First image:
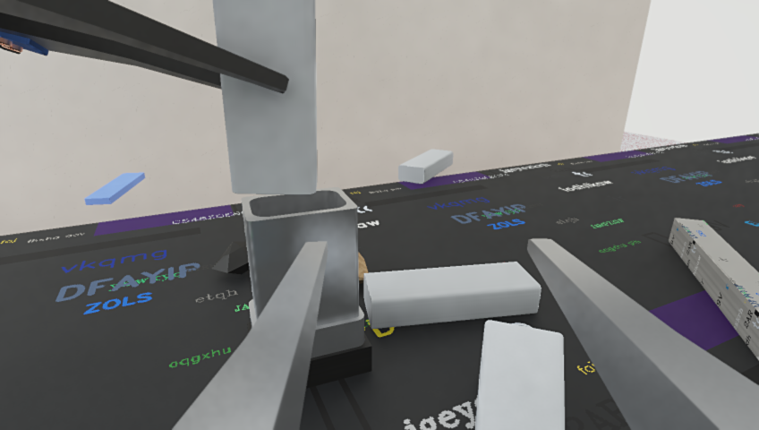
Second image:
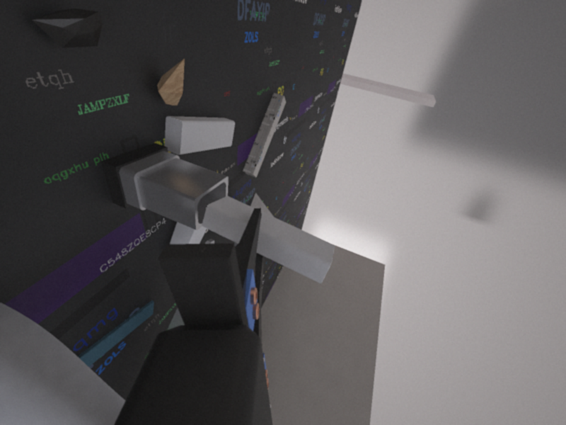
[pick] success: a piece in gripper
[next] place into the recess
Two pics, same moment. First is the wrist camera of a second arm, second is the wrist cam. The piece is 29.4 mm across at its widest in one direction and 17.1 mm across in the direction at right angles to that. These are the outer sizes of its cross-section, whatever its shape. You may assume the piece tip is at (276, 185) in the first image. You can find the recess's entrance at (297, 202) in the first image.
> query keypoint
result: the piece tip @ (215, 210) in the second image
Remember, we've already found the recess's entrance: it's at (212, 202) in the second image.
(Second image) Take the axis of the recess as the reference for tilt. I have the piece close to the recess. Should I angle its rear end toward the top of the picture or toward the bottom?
Top

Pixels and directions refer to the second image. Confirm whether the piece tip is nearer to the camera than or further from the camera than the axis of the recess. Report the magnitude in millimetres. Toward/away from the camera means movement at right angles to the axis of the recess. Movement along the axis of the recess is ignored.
5.7 mm nearer

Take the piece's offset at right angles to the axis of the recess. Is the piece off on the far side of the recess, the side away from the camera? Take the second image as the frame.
No

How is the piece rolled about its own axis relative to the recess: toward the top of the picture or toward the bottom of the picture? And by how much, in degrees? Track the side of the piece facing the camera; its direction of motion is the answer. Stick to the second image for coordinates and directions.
15.8 degrees up

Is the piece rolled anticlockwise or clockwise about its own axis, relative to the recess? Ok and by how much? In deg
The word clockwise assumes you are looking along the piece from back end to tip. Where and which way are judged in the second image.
15.8 degrees clockwise

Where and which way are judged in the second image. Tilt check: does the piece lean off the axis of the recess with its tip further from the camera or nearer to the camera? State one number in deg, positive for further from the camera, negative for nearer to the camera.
-4.2

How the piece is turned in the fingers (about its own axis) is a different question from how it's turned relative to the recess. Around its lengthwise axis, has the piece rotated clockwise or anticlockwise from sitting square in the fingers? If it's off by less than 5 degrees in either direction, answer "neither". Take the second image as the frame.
clockwise

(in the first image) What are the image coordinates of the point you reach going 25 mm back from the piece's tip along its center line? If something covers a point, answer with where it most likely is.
(272, 118)

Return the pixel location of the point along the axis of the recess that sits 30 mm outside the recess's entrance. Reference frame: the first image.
(292, 122)

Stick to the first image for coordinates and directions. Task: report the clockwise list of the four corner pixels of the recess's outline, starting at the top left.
(247, 198), (334, 189), (350, 206), (253, 218)

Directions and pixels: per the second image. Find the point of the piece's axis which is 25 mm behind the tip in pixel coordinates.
(246, 224)

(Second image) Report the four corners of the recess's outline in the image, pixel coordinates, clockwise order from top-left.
(197, 200), (226, 179), (225, 203), (198, 226)

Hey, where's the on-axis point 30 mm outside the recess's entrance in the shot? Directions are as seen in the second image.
(248, 216)

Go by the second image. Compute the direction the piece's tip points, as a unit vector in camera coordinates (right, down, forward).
[-0.90, -0.41, 0.13]

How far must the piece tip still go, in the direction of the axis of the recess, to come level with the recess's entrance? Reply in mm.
7.4 mm

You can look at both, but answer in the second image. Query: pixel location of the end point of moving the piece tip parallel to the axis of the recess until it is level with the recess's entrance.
(206, 206)

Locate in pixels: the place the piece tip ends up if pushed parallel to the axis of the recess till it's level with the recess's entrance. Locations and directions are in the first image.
(278, 204)
